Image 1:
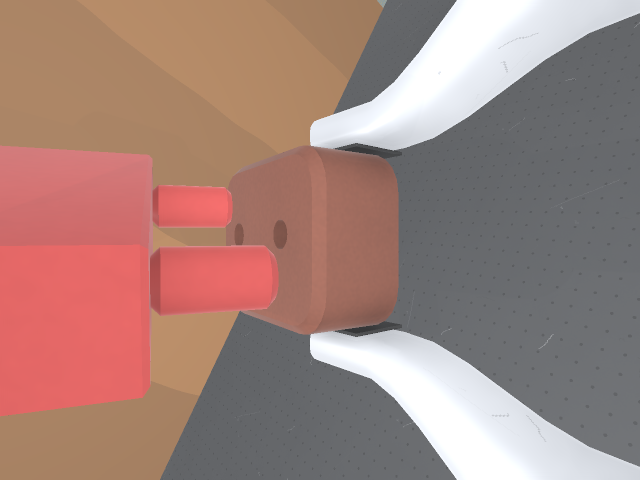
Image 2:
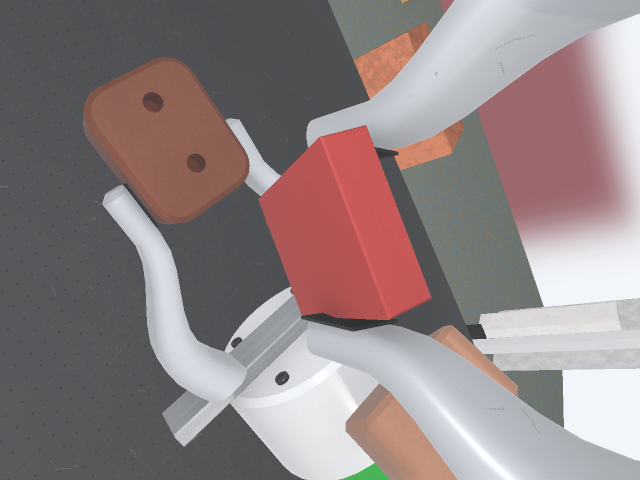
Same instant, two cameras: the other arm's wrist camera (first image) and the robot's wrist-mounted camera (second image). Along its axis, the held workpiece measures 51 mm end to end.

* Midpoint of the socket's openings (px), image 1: (257, 234)
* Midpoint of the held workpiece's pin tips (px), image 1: (246, 234)
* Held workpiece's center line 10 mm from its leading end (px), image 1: (129, 234)
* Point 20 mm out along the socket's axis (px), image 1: (155, 234)
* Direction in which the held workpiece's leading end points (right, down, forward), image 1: [0.93, -0.01, 0.36]
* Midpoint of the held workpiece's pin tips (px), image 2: (286, 255)
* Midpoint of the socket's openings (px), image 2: (175, 133)
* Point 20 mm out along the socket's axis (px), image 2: (191, 116)
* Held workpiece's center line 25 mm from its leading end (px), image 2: (320, 242)
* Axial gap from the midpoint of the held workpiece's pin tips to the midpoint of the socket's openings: 20.9 mm
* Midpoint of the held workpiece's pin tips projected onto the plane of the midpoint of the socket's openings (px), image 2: (258, 252)
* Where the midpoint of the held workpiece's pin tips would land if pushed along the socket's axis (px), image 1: (407, 235)

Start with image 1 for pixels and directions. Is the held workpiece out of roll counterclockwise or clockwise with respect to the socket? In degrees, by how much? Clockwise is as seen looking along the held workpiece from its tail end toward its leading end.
19° clockwise

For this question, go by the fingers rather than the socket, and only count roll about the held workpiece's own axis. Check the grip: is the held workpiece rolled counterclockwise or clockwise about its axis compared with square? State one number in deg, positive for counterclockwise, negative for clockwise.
19

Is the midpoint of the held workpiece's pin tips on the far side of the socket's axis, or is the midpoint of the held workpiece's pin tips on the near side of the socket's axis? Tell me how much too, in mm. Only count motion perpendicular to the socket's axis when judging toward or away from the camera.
42.9 mm to the near side

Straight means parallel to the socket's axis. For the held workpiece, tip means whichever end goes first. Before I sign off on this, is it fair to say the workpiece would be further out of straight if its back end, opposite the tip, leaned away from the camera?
Yes

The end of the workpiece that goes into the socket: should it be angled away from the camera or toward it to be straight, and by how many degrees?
Away from the camera, 12°
